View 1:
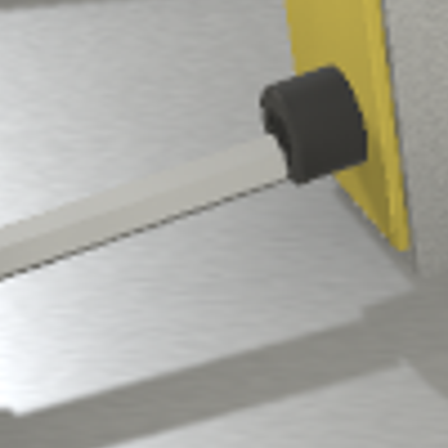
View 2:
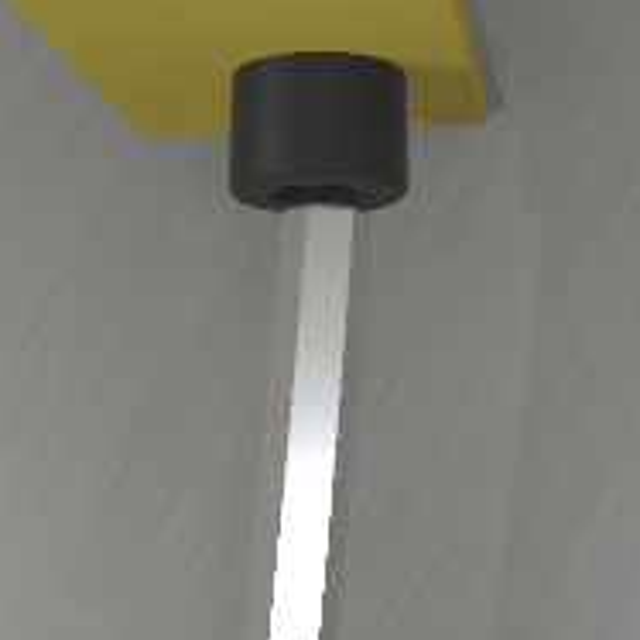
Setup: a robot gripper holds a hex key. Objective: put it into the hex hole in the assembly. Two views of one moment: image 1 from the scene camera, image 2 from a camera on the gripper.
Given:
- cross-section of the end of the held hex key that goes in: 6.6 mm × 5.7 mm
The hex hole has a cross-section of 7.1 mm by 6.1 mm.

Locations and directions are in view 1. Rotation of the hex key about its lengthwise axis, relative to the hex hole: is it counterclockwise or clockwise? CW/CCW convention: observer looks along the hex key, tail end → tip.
clockwise
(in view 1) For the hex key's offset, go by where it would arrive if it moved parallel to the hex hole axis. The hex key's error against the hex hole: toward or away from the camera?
Away
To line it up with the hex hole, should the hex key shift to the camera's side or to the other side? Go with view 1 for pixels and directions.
the camera's side
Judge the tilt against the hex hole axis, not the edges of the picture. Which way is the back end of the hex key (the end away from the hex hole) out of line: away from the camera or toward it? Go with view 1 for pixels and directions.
Away from the camera
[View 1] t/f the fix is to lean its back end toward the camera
true
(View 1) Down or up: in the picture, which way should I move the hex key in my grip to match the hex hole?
up
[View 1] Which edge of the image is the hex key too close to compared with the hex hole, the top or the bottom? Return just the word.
bottom
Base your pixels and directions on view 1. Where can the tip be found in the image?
(281, 157)
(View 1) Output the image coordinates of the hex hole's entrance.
(280, 136)
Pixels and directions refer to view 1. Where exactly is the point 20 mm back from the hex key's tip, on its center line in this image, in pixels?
(128, 209)
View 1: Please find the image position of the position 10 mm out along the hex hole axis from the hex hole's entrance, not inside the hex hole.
(205, 161)
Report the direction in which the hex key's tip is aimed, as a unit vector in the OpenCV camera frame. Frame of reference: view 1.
[0.91, -0.30, 0.29]
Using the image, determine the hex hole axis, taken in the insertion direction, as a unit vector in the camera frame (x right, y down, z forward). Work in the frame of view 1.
[0.88, -0.29, 0.37]
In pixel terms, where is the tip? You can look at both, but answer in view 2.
(327, 210)
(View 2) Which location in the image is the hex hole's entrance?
(318, 196)
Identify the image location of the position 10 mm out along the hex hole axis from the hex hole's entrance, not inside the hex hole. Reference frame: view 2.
(316, 331)
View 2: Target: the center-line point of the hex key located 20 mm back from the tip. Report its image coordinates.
(305, 478)
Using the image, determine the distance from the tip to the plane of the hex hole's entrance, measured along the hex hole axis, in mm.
0.4
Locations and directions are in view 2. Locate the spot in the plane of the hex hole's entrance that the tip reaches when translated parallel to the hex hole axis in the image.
(327, 204)
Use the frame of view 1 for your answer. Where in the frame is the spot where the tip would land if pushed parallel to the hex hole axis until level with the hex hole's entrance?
(284, 156)
